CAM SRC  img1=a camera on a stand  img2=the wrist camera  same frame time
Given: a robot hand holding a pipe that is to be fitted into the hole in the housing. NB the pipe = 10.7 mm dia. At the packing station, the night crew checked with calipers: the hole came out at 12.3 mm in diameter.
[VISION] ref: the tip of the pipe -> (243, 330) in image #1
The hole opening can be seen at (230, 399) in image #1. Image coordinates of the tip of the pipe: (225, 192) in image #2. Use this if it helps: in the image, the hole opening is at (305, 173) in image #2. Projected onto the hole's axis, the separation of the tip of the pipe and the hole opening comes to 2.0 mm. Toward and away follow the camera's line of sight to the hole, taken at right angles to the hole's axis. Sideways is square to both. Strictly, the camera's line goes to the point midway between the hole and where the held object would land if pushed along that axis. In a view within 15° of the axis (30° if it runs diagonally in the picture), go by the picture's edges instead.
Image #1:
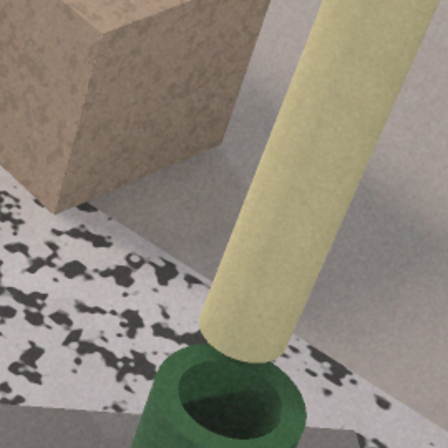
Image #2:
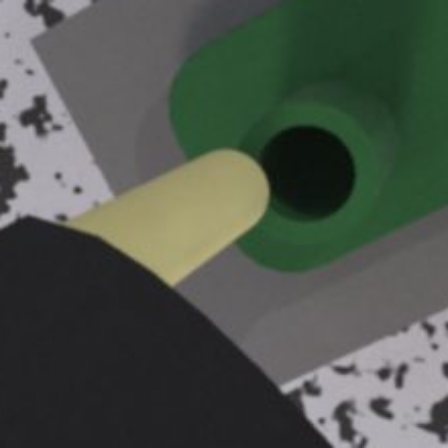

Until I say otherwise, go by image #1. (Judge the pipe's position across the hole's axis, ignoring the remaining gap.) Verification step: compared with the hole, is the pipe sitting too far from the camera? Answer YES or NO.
YES
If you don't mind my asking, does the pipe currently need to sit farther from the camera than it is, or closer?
closer
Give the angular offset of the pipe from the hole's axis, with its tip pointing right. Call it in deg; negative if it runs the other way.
-1
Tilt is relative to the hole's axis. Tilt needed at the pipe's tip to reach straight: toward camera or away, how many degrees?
Away, 3°
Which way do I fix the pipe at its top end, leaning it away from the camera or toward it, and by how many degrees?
Toward the camera, 3°
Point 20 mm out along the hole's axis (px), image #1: (277, 281)
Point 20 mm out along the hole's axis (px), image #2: (284, 196)
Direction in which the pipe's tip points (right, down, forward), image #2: [0.37, -0.13, 0.92]
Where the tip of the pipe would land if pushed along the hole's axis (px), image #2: (228, 189)
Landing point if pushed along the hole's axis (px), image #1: (238, 342)
